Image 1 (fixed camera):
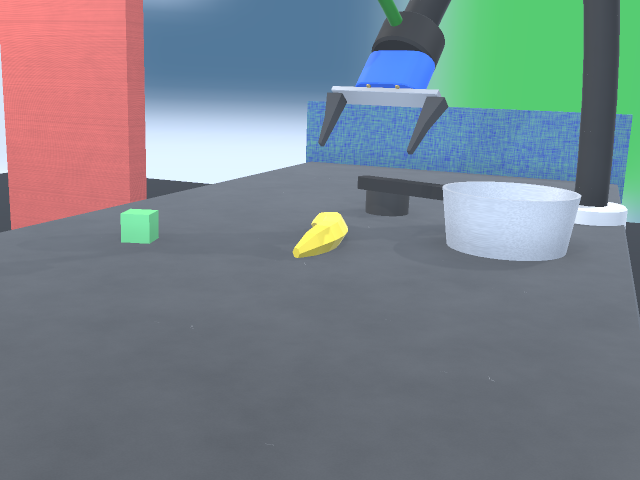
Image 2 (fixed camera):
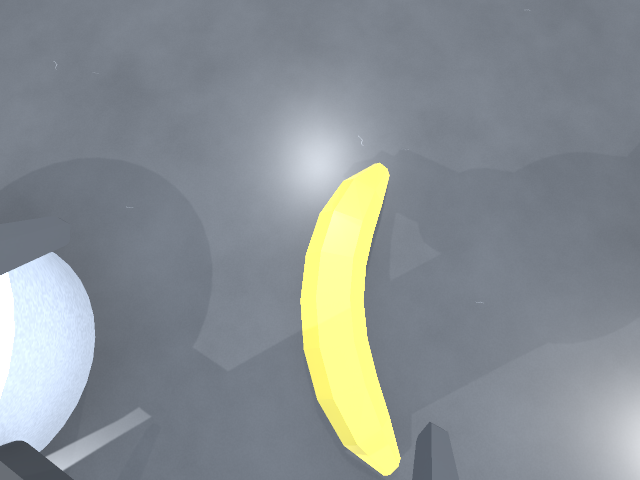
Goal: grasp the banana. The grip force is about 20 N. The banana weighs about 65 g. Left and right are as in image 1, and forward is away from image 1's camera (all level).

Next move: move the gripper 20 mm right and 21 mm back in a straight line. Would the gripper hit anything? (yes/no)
no
